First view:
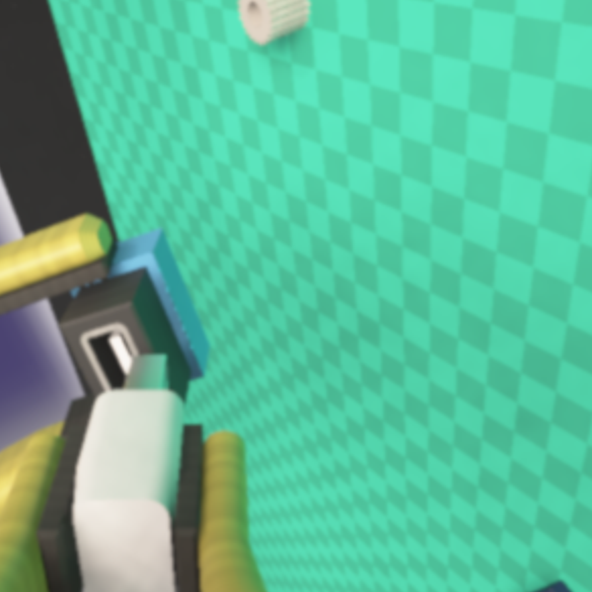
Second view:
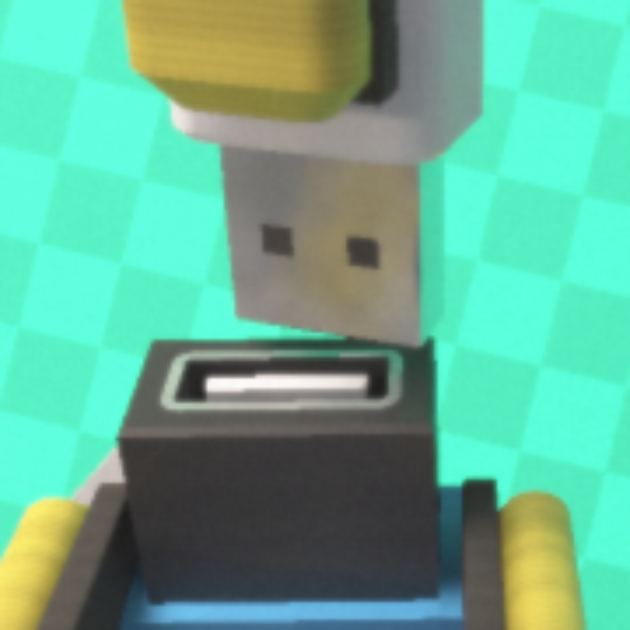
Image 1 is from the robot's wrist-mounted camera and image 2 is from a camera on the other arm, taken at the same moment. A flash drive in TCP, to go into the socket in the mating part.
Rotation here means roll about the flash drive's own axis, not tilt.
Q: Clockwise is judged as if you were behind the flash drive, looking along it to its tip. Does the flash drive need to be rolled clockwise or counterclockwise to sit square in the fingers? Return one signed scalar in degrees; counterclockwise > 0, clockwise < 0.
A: 0.0
